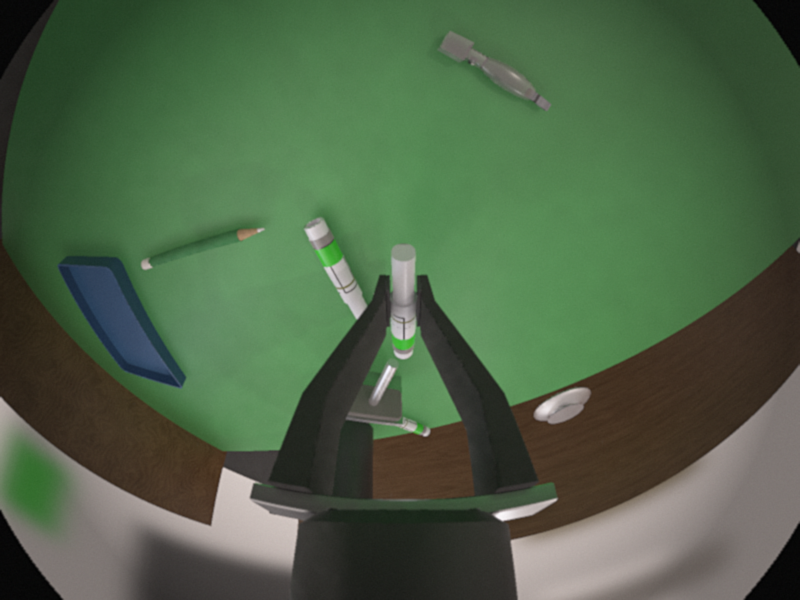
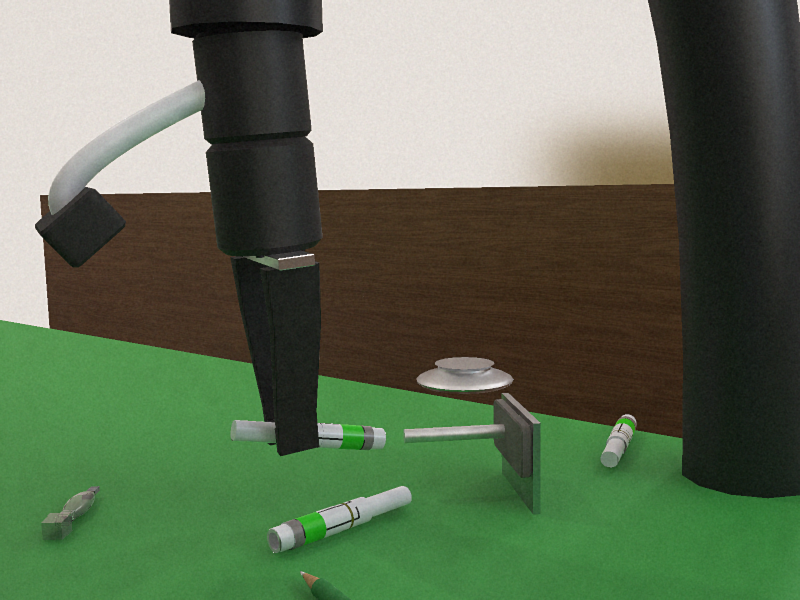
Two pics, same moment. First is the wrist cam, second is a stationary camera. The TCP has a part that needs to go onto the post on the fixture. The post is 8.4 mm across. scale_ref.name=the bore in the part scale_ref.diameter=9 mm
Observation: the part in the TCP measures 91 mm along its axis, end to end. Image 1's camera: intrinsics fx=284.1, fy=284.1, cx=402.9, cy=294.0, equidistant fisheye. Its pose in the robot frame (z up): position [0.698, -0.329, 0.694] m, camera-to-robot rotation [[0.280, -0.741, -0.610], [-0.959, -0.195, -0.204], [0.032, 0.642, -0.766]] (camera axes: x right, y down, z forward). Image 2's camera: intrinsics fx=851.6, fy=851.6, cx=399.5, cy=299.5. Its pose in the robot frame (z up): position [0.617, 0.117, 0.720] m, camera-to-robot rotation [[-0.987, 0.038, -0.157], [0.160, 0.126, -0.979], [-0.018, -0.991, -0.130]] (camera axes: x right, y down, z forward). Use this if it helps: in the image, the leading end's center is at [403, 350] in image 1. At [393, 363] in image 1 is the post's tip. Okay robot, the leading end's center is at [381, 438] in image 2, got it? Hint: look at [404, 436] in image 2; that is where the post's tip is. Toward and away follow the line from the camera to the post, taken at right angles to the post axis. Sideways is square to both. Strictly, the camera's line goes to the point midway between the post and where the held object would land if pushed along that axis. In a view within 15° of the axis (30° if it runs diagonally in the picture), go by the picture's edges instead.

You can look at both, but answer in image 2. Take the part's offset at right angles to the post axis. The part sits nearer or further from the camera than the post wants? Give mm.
Further, 3.7 mm.

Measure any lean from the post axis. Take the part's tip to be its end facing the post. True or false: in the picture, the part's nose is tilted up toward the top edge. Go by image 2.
False

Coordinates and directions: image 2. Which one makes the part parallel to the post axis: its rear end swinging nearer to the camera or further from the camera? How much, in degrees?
Further, 21°
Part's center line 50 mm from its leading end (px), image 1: [403, 308]
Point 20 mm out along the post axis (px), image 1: [401, 346]
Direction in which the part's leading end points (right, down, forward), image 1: [0.00, 0.62, 0.78]
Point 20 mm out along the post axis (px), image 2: [370, 438]
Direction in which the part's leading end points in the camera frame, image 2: [0.89, 0.12, 0.45]
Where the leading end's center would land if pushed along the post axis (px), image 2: [403, 437]
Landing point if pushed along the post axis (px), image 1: [397, 361]

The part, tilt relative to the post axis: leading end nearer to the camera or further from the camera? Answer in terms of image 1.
Further

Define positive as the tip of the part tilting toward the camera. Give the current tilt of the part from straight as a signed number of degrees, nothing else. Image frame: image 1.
-18
